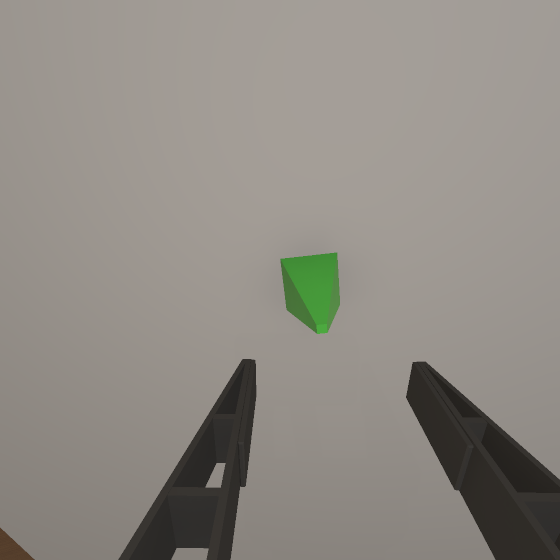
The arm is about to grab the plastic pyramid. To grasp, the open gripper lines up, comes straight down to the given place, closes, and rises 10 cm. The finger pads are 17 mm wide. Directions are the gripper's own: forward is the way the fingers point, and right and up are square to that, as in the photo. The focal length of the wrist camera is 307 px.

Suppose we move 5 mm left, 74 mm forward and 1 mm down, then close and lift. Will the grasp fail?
No

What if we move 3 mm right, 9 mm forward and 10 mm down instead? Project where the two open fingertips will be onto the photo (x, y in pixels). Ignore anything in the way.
[266, 383] and [404, 385]

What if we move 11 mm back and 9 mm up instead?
[253, 377] and [424, 379]

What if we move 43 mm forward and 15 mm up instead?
[262, 296] and [380, 297]
